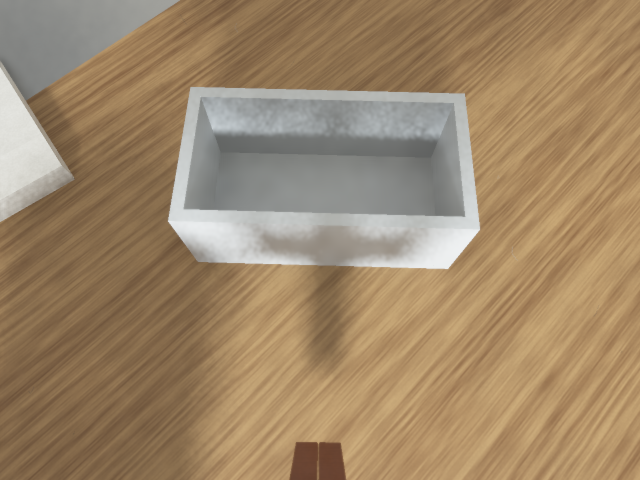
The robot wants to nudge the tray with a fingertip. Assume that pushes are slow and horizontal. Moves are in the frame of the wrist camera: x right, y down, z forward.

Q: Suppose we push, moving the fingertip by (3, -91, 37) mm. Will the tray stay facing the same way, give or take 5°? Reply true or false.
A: true

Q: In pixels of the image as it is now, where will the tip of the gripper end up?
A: (326, 154)

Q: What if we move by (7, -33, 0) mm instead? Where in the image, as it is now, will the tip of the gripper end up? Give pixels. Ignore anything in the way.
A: (343, 346)

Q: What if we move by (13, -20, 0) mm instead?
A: (365, 397)

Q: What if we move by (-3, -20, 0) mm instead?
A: (307, 398)

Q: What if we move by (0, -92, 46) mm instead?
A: (318, 156)
